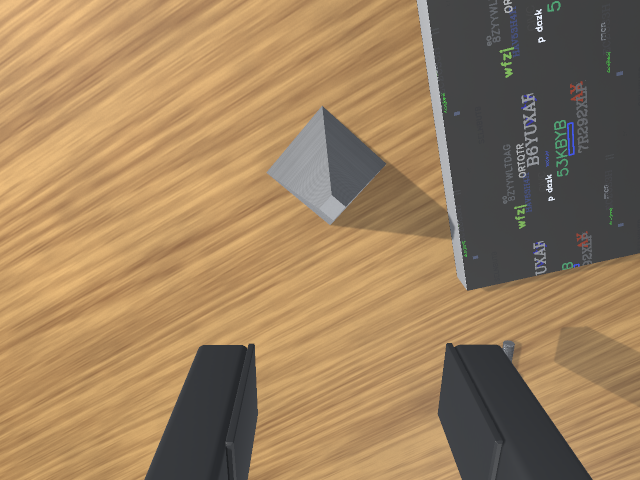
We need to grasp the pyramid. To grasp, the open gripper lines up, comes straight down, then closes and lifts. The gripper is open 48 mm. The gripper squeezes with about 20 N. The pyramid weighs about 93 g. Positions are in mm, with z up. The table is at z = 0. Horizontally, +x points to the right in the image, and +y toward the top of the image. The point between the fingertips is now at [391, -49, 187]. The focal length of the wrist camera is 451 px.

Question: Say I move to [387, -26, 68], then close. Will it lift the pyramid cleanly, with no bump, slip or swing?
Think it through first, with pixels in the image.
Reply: Open fingertips: [273, 186] and [371, 186]
Their height above the table: 68 mm
Way in: clear.
The fingers overlap it by 22 mm from their tips.
Width at the pads: 26 mm
Once gripped, the pads press on it about 20° from head-on.
Weight: about 93 g
Center of mass: [327, 177], 2 mm horizontally from the middle of where it's gripped
The pads can hold that.
Answer: Yes.

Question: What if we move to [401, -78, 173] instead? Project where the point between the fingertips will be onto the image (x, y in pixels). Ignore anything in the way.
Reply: [375, 428]

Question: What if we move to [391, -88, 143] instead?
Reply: [338, 392]

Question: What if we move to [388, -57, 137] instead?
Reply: [329, 313]

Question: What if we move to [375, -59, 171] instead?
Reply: [291, 374]

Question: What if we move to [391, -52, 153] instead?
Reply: [341, 324]

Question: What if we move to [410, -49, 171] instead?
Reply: [410, 344]

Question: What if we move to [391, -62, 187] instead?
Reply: [348, 420]

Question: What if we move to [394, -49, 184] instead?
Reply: [358, 372]
